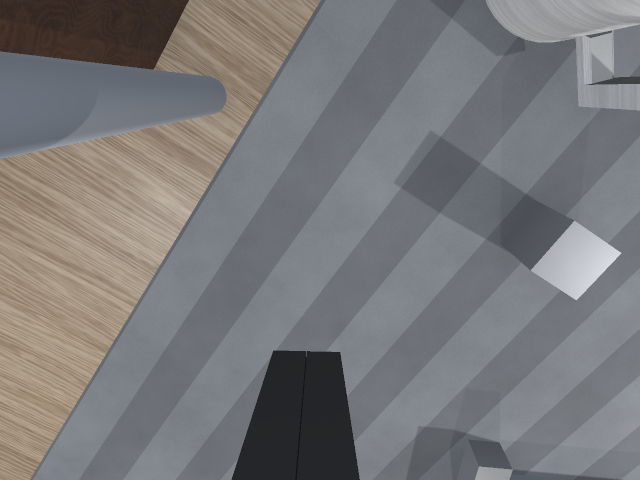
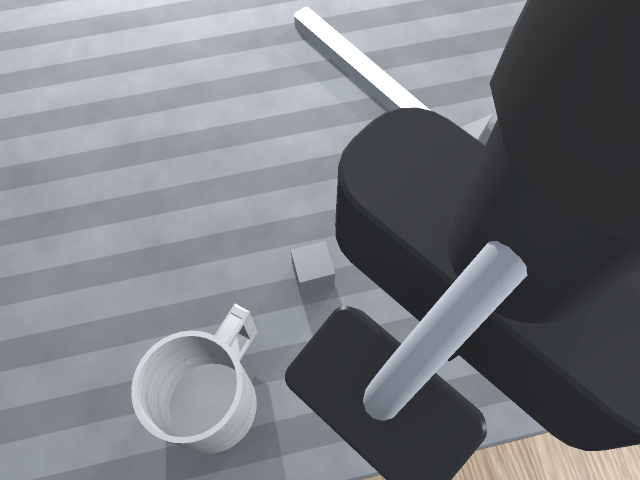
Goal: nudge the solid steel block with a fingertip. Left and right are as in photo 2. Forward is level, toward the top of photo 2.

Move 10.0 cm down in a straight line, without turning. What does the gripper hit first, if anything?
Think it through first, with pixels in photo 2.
Path of the gripper's tip: [448, 343] to [419, 378]
Height above the table: 13.9 cm to 3.9 cm
Nothing is in the way.
Answer: Nothing
